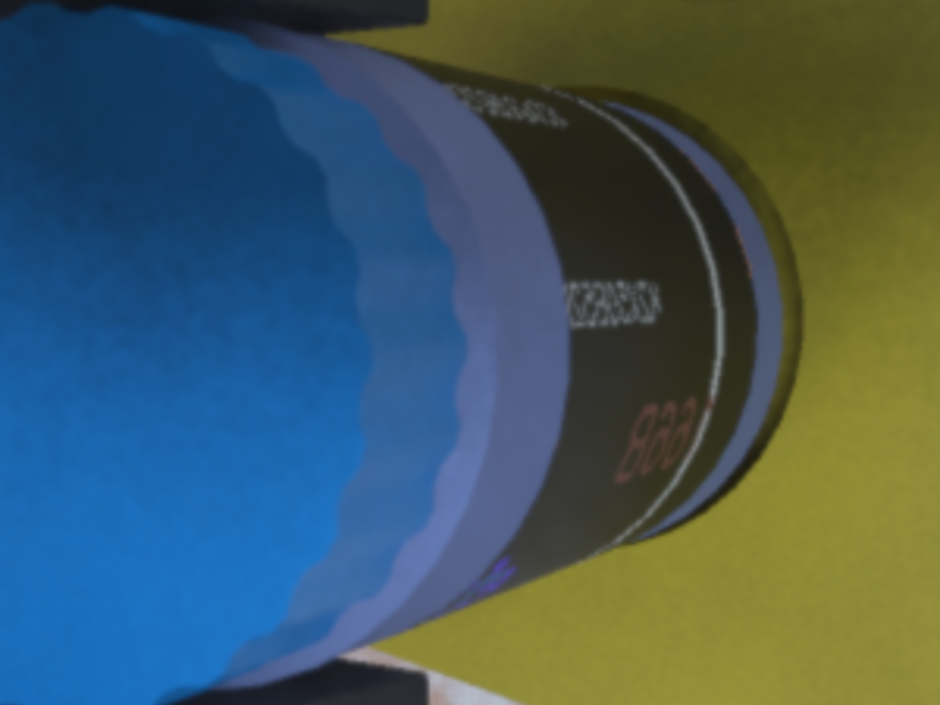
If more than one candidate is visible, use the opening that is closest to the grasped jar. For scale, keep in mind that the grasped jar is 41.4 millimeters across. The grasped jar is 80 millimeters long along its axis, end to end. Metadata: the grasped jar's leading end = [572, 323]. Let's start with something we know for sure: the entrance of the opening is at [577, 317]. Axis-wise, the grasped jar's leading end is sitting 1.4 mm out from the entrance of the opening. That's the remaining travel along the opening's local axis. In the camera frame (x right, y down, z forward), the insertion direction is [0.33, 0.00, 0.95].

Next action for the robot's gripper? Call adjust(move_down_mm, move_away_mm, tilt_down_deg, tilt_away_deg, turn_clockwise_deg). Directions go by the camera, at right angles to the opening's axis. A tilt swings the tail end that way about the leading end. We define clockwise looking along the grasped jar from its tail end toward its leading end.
adjust(-0.5, 0.0, 0, 0, 0)
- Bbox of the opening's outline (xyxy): [370, 86, 801, 549]
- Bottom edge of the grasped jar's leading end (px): [586, 524]
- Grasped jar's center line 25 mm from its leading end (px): [462, 331]
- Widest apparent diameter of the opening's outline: 464 px
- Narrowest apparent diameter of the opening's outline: 431 px
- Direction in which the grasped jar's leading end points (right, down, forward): [0.33, 0.00, 0.95]
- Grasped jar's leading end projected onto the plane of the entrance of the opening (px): [577, 323]
